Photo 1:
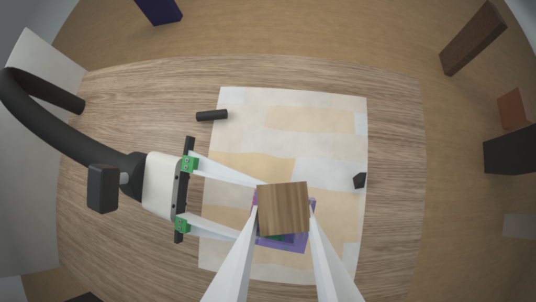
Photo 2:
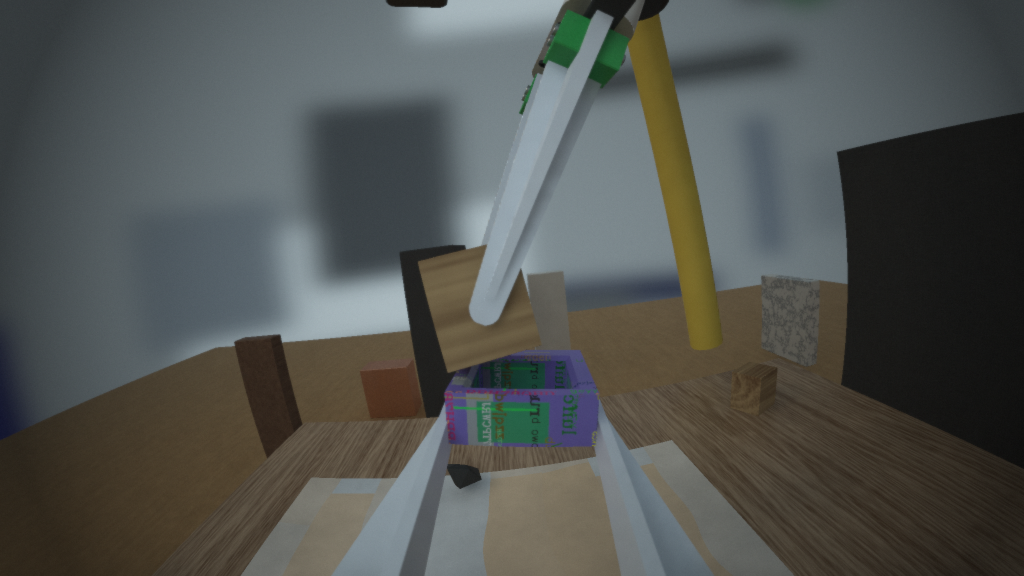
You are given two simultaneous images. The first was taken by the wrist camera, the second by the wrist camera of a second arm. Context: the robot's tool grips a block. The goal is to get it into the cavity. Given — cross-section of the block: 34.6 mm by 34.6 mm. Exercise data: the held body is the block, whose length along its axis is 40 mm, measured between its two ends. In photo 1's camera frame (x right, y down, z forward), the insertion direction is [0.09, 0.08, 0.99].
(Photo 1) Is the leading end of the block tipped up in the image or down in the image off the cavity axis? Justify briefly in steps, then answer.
Leading end at (279,209)
30 mm back along its center line: (282,208)
If it were straight, that would be at (276,219)
The difference has a component of 9.8 px up in the image
At about 1.35 px/mm, that's 9.8 / 1.35 = 7.3 mm
Its tail end leans asin(7.3 / 30) = 14° that way, so its leading end points down in the image
Answer: Down
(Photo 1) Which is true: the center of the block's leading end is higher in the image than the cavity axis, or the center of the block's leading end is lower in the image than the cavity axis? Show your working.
Leading end at (279,209), cavity at (277,222)
Gap along the axis ≈ 6.8 mm
Pushed straight in, it lands at (279,208)
Its miss has a component of 14.0 px up in the image
Scale that way ≈ 1.07 px/mm
Offset = 14.0 / 1.07 = 13.1 mm
Answer: Higher
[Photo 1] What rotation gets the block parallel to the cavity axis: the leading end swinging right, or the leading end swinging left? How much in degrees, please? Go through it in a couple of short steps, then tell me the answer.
Leading end at (279,209)
30 mm back along its center line: (282,208)
If it were straight, that would be at (276,219)
The difference has a component of 6.0 px right
At about 1.4 px/mm, that's 6.0 / 1.4 = 4.3 mm
Its tail end leans asin(4.3 / 30) = 8° that way, so its leading end points left
Answer: Right, 8°
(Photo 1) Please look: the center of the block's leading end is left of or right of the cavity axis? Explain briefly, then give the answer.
Leading end at (279,209), cavity at (277,222)
Gap along the axis ≈ 6.8 mm
Pushed straight in, it lands at (279,208)
Its miss has a component of 2.1 px right
Scale that way ≈ 1.12 px/mm
Offset = 2.1 / 1.12 = 1.9 mm
Answer: Right
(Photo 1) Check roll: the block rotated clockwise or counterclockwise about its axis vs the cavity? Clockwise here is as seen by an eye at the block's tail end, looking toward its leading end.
Counterclockwise
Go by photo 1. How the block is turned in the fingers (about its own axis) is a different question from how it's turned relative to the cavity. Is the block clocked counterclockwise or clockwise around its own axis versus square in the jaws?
Counterclockwise
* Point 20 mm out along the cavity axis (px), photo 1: (275,229)
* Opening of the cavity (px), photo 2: (522,370)
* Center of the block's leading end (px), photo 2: (488,353)
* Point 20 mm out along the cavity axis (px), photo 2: (522,320)
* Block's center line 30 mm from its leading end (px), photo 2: (468,279)
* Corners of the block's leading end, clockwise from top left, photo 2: (444,359), (520,338), (541,345), (447,373)
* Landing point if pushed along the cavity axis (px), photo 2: (488,369)
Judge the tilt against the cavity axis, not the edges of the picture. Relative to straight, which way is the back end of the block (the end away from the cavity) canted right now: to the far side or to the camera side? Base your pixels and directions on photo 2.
Far side
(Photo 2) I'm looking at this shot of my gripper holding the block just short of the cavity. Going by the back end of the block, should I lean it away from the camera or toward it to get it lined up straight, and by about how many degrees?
Toward the camera, 7°
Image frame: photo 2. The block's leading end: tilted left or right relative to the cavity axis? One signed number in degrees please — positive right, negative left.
+15
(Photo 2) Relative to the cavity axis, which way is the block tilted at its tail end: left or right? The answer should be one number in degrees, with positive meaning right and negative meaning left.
-15
